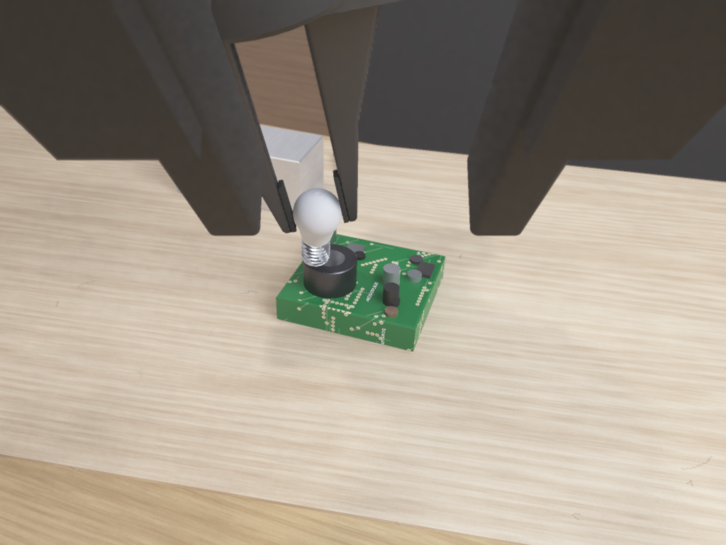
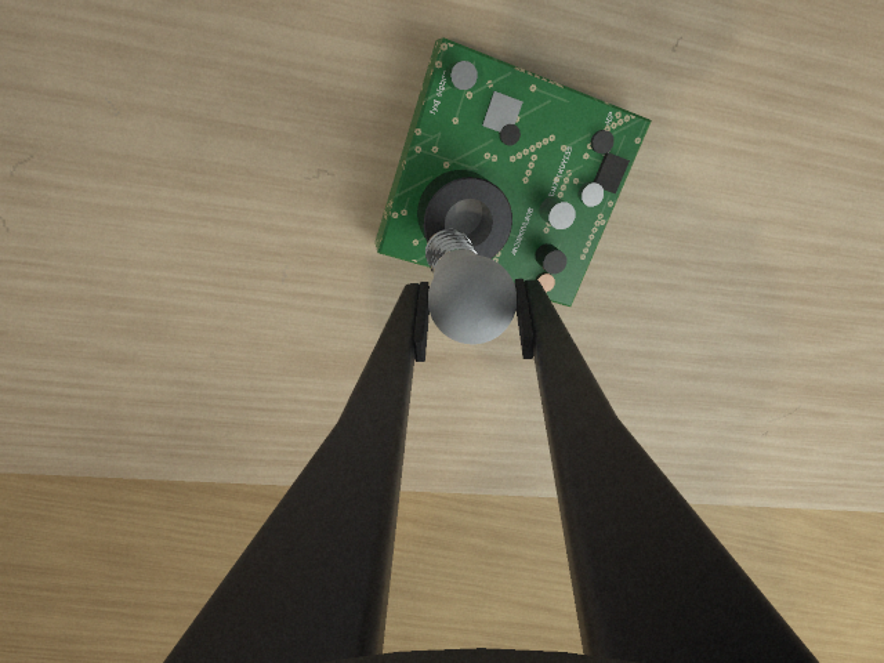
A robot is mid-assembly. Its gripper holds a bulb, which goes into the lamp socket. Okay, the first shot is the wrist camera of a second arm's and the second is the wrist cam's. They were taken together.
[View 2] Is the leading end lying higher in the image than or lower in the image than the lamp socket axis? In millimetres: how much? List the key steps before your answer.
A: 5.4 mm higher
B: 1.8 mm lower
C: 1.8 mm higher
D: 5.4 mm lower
Leading end at [447, 249], lamp socket at [468, 223]
Gap along the axis ≈ 4.0 mm
Pushed straight in, it lands at [445, 245]
Its miss has a component of 20.6 px toward the bottom of the picture
Scale that way ≈ 3.82 px/mm
Offset = 20.6 / 3.82 = 5.4 mm
So: D
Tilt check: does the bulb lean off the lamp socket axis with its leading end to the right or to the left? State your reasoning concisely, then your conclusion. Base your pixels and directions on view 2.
Leading end at [447, 249]
30 mm back along its center line: [478, 313]
If it were straight, that would be at [473, 288]
The difference has a component of 6.7 px to the right
At about 4.73 px/mm, that's 6.7 / 4.73 = 1.4 mm
Its tail end leans asin(1.4 / 30) = 3° that way, so its leading end points to the left
So: left
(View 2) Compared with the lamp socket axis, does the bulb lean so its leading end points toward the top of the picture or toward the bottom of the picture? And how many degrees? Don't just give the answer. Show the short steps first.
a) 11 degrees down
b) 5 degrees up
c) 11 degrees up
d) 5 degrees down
Leading end at [447, 249]
30 mm back along its center line: [478, 313]
If it were straight, that would be at [473, 288]
The difference has a component of 25.9 px toward the bottom of the picture
At about 4.52 px/mm, that's 25.9 / 4.52 = 5.7 mm
Its tail end leans asin(5.7 / 30) = 11° that way, so its leading end points toward the top of the picture
So: c
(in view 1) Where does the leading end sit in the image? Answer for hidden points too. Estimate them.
[315, 257]
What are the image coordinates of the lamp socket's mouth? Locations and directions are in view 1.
[330, 258]
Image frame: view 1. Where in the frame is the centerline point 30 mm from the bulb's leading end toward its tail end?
[318, 202]
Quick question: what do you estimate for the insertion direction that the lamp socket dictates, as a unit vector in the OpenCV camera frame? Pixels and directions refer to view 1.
[-0.04, 0.82, 0.58]
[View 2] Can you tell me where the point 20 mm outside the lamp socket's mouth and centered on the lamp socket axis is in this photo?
[487, 244]
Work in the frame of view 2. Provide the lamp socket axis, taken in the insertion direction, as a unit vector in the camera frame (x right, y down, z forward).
[-0.16, -0.39, 0.91]
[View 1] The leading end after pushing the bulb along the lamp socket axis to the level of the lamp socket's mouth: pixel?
[315, 264]
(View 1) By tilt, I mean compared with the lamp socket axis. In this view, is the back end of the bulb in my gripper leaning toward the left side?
No
